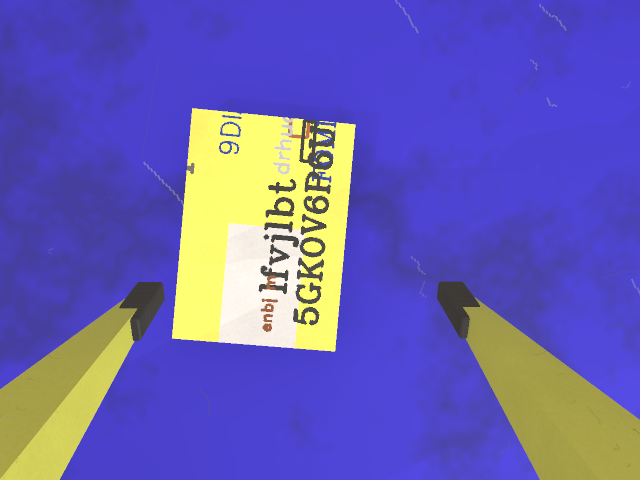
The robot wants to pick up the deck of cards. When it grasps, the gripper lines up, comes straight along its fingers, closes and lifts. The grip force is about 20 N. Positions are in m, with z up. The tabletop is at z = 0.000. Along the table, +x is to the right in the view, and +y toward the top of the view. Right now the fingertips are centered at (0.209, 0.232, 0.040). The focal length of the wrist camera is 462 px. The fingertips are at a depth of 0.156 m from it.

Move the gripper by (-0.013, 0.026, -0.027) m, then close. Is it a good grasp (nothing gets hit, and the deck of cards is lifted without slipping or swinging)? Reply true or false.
true

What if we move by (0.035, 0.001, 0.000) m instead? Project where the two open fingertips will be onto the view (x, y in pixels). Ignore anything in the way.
(270, 287) and (539, 287)

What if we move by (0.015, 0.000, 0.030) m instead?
(187, 304) and (523, 302)
